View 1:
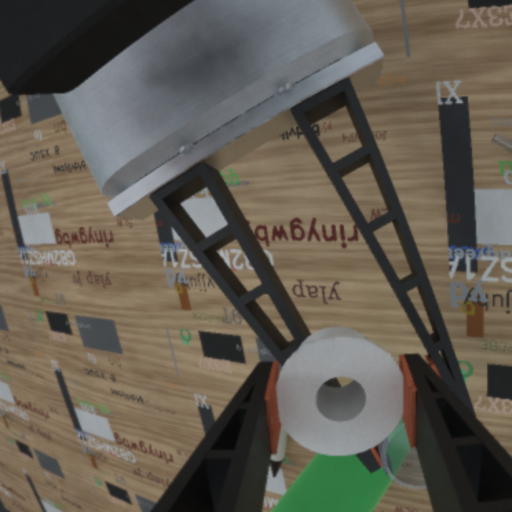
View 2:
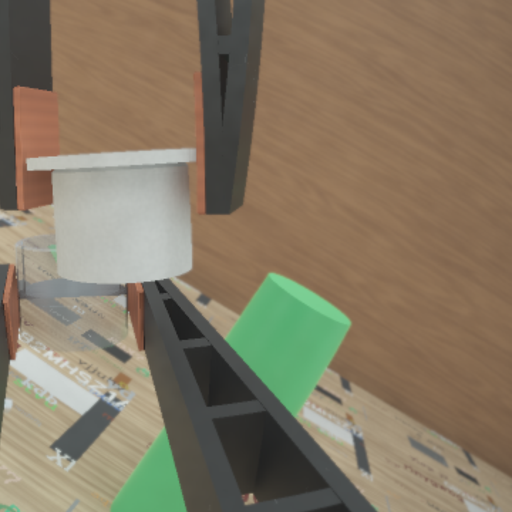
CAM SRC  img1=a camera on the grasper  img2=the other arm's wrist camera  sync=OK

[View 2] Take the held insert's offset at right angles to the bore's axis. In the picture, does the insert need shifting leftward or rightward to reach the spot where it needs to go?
It needs shifting leftward.
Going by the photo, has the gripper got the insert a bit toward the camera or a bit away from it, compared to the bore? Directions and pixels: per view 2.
A bit toward the camera, 38 mm.
